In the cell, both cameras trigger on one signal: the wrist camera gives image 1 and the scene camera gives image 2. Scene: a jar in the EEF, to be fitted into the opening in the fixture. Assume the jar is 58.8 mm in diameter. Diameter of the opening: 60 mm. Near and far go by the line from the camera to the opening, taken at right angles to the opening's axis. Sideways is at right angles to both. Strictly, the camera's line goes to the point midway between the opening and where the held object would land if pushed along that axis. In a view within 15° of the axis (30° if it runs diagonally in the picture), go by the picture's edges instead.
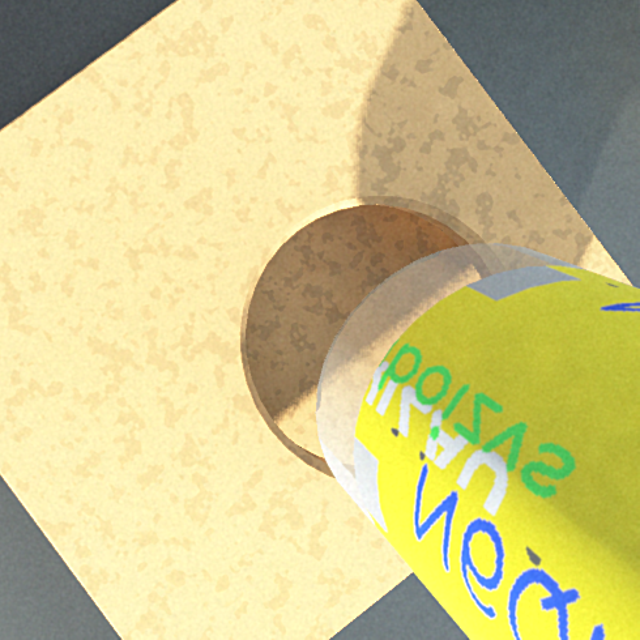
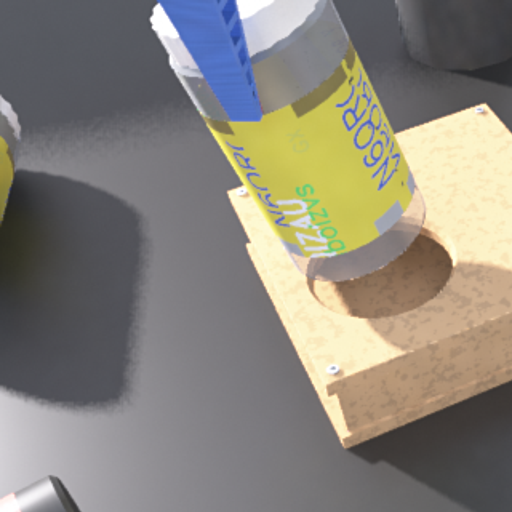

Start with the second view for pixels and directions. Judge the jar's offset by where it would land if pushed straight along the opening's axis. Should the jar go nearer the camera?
No

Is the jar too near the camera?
Yes

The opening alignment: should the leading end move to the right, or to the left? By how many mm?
6 mm right

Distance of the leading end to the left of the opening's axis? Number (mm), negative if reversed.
+6

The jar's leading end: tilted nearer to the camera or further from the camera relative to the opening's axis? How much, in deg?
3 degrees nearer

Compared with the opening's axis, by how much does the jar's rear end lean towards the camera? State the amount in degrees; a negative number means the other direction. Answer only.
-3
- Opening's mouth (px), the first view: (383, 340)
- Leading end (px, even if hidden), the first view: (459, 387)
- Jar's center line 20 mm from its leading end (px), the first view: (547, 449)
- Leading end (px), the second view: (360, 233)
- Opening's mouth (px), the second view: (381, 264)
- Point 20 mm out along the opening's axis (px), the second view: (373, 228)
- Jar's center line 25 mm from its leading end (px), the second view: (334, 185)
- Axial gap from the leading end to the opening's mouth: 20 mm
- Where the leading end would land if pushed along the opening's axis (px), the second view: (368, 269)
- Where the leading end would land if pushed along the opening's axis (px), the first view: (398, 361)

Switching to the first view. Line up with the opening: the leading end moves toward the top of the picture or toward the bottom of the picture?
Up

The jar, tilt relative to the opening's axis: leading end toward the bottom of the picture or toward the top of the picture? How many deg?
11 degrees up

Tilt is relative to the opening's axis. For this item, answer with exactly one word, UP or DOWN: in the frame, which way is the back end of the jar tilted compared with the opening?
DOWN
